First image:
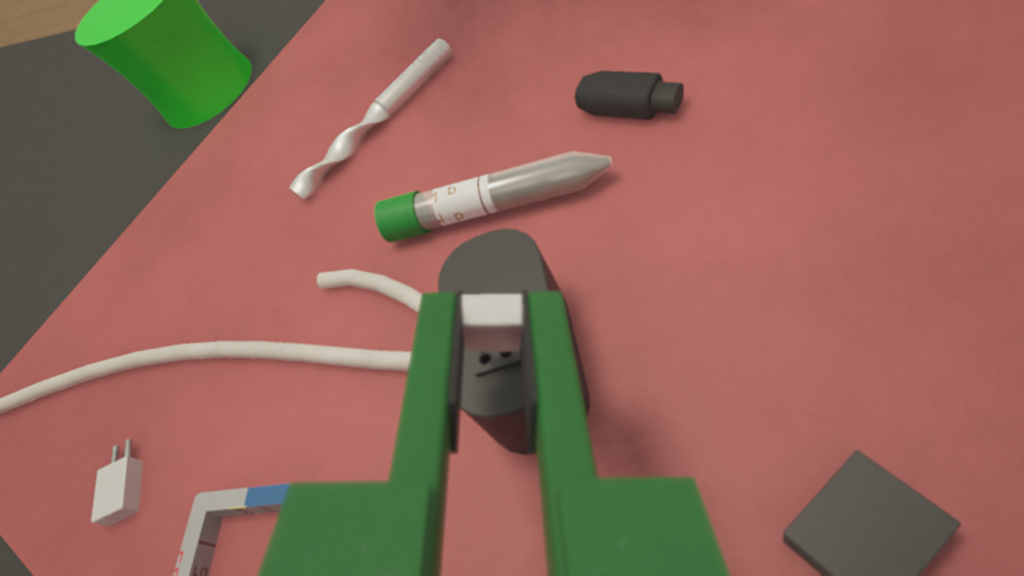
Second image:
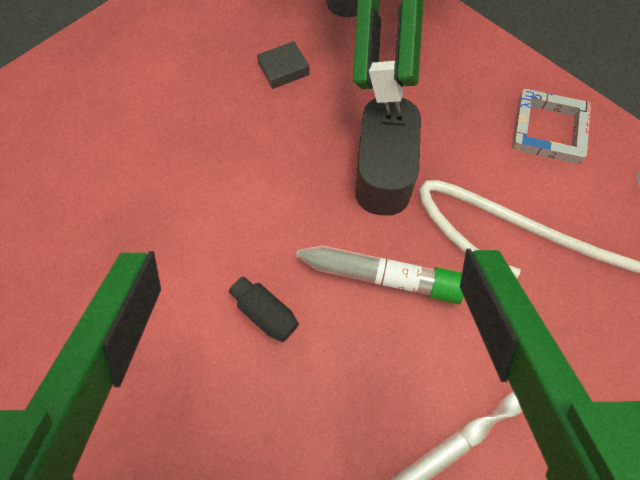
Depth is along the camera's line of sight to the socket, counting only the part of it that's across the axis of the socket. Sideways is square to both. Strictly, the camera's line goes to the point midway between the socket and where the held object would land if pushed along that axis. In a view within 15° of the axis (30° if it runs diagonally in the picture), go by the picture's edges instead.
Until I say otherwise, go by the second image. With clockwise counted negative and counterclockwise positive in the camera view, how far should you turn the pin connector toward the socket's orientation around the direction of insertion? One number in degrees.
+10°
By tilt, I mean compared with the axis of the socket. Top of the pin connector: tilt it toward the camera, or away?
Toward
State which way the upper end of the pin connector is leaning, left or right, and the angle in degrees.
Left, 20 degrees
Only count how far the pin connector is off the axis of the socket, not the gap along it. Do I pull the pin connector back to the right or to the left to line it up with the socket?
right
